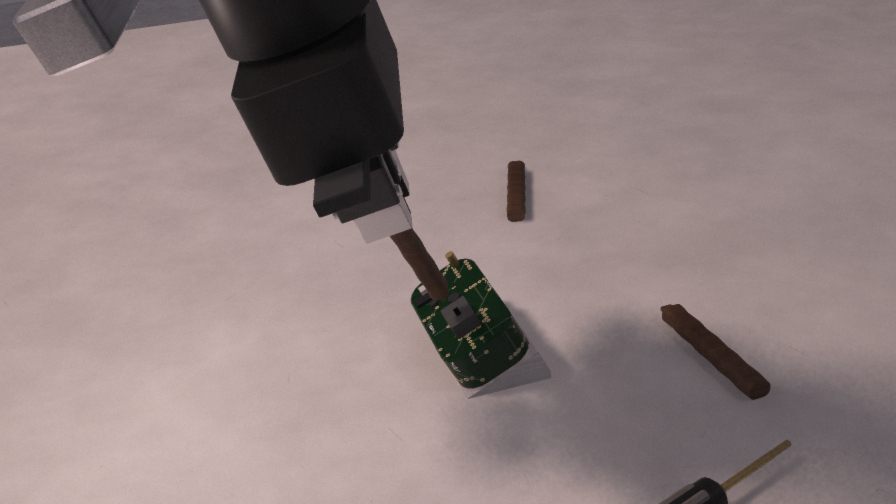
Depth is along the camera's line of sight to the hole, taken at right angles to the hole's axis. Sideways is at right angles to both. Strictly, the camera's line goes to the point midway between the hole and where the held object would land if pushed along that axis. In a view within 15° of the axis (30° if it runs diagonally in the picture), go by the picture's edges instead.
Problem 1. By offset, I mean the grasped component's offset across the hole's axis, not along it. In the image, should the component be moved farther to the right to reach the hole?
Yes
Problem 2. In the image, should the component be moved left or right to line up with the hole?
Right
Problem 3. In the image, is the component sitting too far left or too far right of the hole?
Left
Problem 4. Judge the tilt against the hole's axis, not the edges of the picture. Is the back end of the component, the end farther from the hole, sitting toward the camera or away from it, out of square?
Toward the camera
